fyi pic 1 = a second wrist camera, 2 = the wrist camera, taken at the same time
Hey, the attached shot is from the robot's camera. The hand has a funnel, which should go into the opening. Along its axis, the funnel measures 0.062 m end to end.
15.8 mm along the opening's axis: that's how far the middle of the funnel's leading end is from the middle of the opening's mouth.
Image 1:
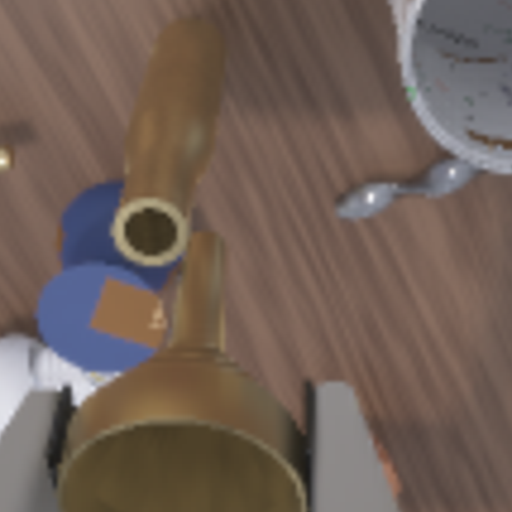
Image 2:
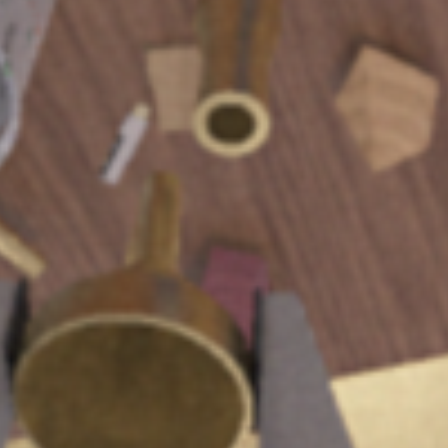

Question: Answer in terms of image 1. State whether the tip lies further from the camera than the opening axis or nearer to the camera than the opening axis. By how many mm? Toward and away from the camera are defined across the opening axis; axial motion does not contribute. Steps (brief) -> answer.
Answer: Image 1: tip at (206, 247), opening at (150, 232)
Image 2: tip at (162, 186), opening at (230, 124)
Let g be the gap along the axis, d the offset away from image 1's camera, and s the offset to the right in image 1
s ≈ 11.0 mm
In image 1 it looks 0.6 mm out along the axis: 0.49 g + 0.87 d - 0.05 s = 0.6
In image 2 it looks 13.0 mm out along the axis: 0.56 g - 0.81 d - 0.18 s = 13.0
Solving: g = 15.8 mm, d = -7.6 mm
Answer: nearer, 7.6 mm
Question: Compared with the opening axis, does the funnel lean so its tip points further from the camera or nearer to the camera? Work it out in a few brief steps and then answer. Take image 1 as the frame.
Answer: Tip at (206, 247)
50 mm back along its center line: (186, 445)
If it were straight, that would be at (187, 419)
The difference has a component of 27.4 px further from the camera
At about 5.34 px/mm, that's 27.4 / 5.34 = 5.1 mm
Its rear end leans asin(5.1 / 50) = 6° that way, so its tip points nearer to the camera
Answer: nearer
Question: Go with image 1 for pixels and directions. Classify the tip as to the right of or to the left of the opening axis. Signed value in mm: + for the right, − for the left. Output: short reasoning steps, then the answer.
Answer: Tip at (206, 247), opening at (150, 232)
Gap along the axis ≈ 15.8 mm
Pushed straight in, it lands at (211, 207)
Its miss has a component of 55.6 px to the right
Scale that way ≈ 5.06 px/mm
Offset = 55.6 / 5.06 = 11.0 mm
Answer: 11.0
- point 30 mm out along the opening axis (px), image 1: (133, 314)
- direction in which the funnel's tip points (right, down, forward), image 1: [0.01, -0.66, 0.75]
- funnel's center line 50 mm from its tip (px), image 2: (138, 355)
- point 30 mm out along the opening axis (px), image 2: (224, 216)
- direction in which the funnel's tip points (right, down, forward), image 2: [0.03, -0.59, 0.81]
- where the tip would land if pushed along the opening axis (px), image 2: (169, 140)
